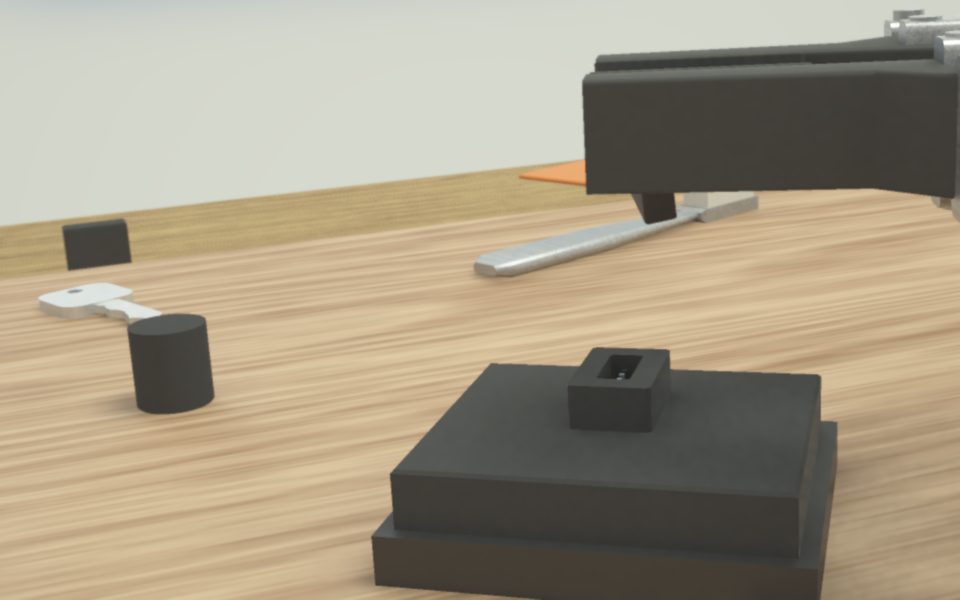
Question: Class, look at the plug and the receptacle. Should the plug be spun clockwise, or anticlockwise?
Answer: clockwise
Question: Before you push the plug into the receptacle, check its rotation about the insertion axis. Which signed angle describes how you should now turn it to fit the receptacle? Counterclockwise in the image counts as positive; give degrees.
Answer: -22°
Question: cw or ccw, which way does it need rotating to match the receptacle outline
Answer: cw
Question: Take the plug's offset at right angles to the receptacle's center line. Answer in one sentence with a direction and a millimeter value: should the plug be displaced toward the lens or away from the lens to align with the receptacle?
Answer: It should be displaced 1.1 mm away from the lens.
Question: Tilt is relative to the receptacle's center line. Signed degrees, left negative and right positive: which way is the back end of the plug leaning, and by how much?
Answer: -5°
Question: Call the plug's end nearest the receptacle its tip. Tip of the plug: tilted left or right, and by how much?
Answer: Right by 5°
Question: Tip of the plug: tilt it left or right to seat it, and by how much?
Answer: Left by 5°
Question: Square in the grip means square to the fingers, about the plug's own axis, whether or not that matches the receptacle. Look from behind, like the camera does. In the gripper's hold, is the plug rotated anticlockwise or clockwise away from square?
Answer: It's rotated anticlockwise by 12 degrees.
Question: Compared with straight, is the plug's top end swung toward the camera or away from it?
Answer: The top end is swung toward the camera.
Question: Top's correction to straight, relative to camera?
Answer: 17° away from the camera.
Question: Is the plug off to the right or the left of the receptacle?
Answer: It's off to the right.
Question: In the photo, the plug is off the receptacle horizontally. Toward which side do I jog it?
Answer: The left side
